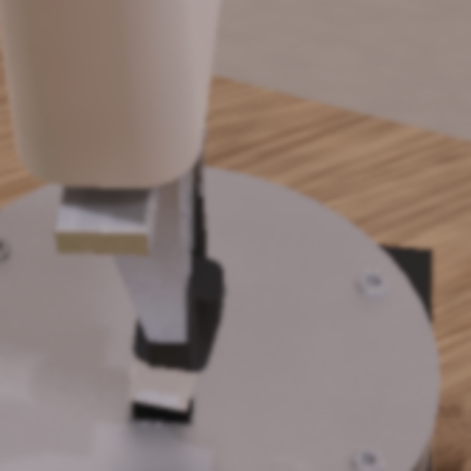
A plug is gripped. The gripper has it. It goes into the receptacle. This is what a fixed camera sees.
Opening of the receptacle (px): [162, 408]
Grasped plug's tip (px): [158, 391]
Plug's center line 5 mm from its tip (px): [162, 376]
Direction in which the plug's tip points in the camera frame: [-0.12, 0.70, 0.71]
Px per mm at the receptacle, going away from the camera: 4.0
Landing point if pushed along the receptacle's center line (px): [157, 408]
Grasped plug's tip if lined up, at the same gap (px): [163, 392]
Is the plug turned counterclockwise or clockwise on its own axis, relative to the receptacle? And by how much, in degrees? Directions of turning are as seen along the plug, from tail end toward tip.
Clockwise, 1°
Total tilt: 7°
